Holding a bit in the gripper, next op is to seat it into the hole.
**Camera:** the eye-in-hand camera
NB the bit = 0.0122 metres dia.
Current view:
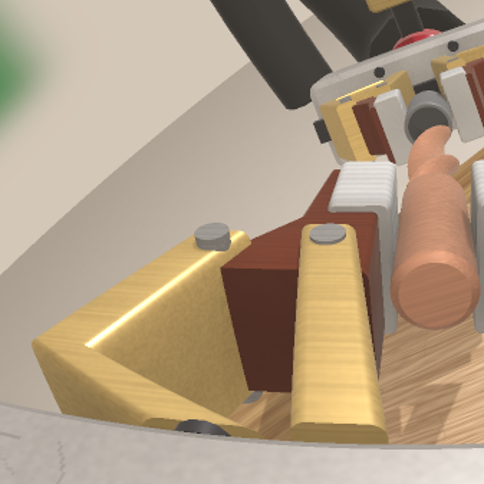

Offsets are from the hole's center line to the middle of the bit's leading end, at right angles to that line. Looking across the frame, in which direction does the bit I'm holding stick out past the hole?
To the right.
